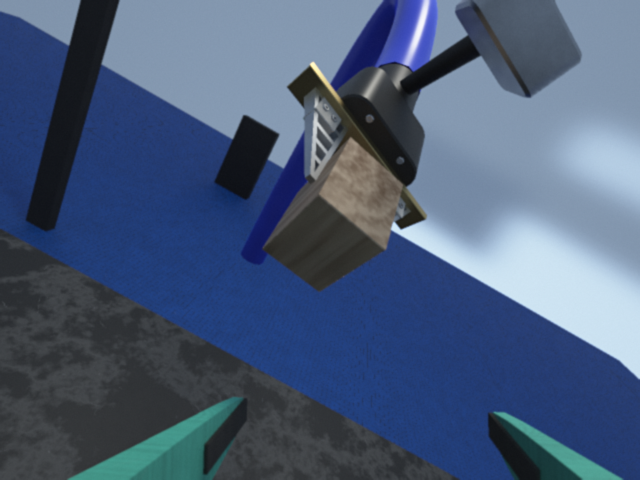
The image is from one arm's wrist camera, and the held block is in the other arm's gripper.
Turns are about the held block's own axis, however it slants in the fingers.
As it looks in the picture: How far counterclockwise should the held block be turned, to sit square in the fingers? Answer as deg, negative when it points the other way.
-11
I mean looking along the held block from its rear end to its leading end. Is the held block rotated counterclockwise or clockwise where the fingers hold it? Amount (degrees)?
Clockwise, 11 deg
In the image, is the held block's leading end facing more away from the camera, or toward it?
Toward
